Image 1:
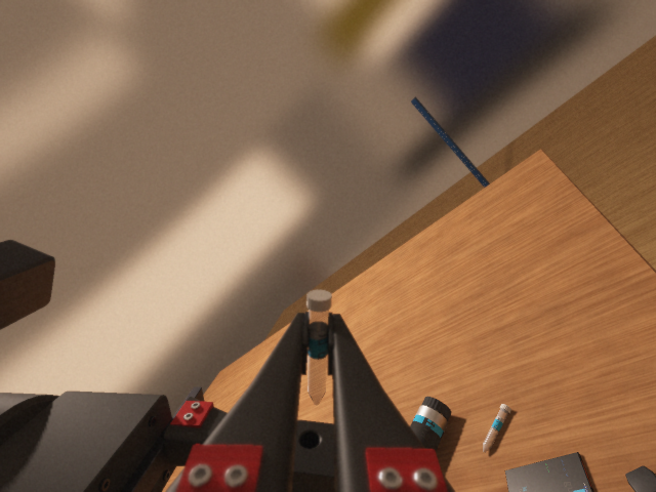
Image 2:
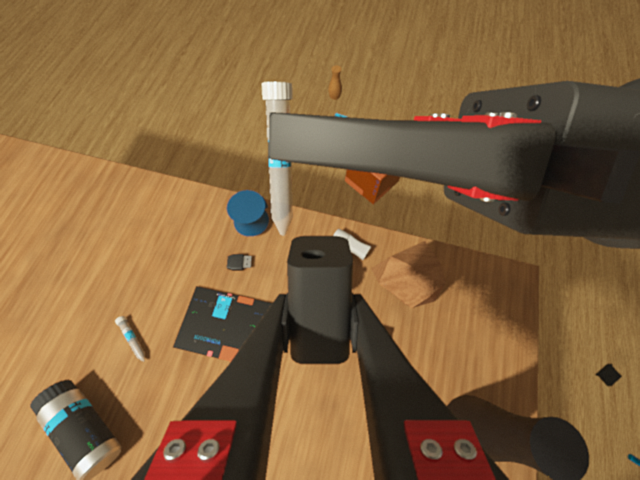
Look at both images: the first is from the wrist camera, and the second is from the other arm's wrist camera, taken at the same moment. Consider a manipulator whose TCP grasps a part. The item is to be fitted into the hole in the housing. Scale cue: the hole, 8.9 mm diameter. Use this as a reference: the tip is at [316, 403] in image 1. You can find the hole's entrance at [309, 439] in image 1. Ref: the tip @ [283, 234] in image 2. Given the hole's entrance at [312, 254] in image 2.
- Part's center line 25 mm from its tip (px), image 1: [317, 357]
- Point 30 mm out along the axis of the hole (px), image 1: [311, 382]
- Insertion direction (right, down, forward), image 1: [-0.03, 0.95, 0.31]
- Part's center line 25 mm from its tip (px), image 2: [280, 172]
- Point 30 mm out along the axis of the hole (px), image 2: [312, 181]
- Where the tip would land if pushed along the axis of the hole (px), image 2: [283, 253]
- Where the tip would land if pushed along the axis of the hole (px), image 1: [316, 418]

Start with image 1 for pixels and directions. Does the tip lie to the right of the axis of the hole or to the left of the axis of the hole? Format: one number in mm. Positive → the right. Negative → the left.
3

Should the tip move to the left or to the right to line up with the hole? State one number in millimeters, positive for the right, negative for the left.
-3

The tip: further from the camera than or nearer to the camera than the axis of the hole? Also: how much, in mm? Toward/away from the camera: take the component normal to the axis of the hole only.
12 mm further

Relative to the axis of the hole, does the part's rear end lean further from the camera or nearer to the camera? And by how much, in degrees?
0 degrees

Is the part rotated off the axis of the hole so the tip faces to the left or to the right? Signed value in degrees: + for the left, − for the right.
0

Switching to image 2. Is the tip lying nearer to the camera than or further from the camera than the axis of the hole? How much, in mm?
2 mm further

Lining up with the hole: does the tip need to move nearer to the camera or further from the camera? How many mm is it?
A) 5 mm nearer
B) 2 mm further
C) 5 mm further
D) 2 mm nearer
D
